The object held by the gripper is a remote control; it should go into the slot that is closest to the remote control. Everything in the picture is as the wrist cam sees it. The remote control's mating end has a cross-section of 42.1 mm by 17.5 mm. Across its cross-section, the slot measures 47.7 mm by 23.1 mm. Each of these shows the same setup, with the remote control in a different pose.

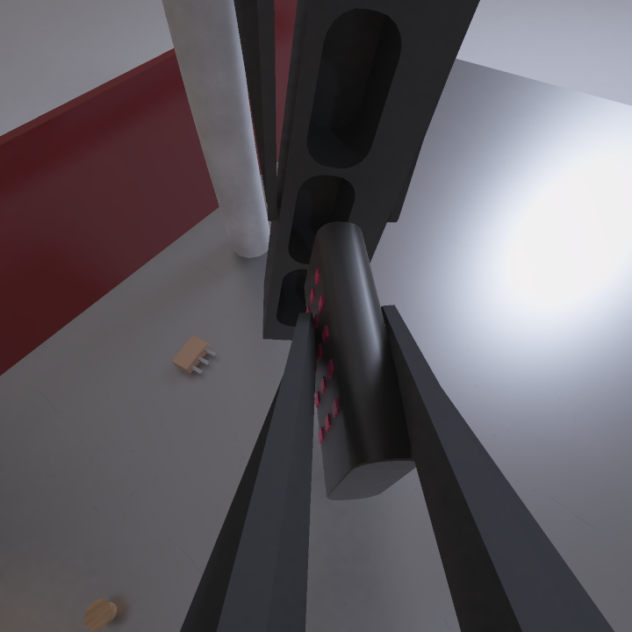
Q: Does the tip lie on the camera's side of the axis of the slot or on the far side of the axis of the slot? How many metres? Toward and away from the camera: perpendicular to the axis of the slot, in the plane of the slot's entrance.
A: Far side, 0.0022 m
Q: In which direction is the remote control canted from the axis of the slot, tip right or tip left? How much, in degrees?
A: Left, 2°
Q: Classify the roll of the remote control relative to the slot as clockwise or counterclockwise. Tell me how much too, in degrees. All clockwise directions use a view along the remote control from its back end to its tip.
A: Counterclockwise, 1°
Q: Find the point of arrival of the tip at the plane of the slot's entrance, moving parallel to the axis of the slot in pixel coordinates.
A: (326, 228)
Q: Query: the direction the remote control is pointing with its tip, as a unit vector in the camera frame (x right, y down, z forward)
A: [-0.10, -0.81, 0.58]

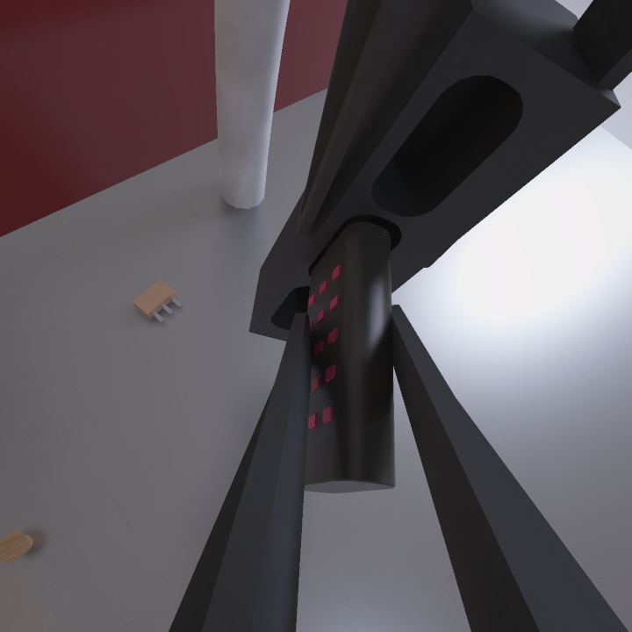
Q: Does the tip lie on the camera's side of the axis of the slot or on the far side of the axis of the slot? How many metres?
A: Camera's side, 0.0007 m
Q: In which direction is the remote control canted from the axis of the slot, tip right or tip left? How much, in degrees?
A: 0°
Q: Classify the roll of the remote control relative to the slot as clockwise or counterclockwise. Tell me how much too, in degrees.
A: 0°
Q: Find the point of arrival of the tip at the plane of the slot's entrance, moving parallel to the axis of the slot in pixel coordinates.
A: (347, 255)
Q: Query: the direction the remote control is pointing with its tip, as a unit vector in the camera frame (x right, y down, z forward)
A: [0.08, -0.87, 0.48]

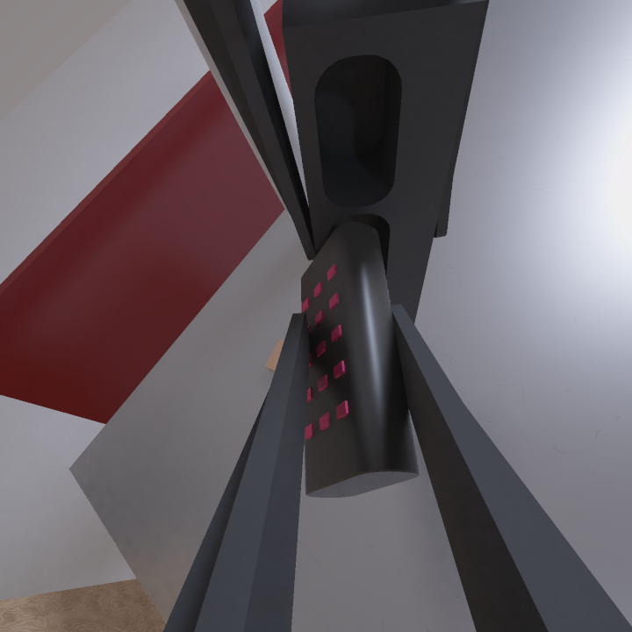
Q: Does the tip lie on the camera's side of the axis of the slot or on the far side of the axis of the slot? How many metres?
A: Camera's side, 0.0050 m
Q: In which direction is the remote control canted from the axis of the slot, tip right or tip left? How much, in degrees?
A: 0°
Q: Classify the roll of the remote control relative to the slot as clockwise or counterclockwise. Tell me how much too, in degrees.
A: Clockwise, 32°
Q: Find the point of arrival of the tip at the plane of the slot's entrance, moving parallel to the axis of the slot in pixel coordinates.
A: (336, 253)
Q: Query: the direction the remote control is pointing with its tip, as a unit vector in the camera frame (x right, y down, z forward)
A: [-0.04, -0.84, 0.54]
